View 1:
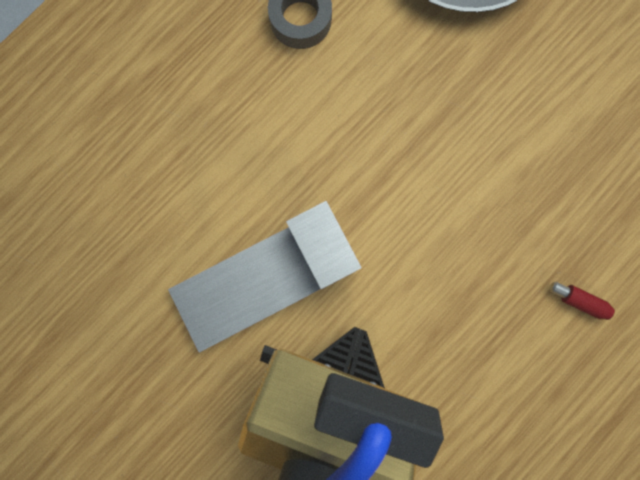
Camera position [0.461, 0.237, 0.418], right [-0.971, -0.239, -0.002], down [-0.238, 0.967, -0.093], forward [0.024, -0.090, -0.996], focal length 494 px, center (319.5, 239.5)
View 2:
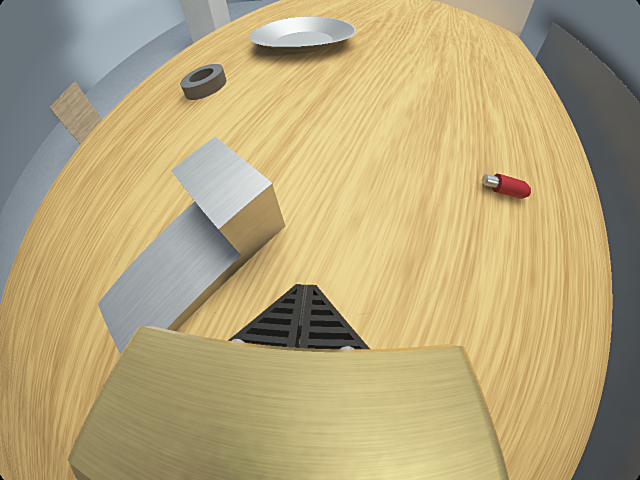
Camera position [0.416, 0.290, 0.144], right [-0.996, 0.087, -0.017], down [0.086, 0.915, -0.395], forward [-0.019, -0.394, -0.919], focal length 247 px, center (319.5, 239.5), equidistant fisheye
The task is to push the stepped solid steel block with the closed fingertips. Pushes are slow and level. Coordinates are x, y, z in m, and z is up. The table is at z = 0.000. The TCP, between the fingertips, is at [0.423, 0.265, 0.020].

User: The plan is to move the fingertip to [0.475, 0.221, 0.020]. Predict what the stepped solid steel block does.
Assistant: It slides, and turns counterclockwise by about 15° (seen from above).
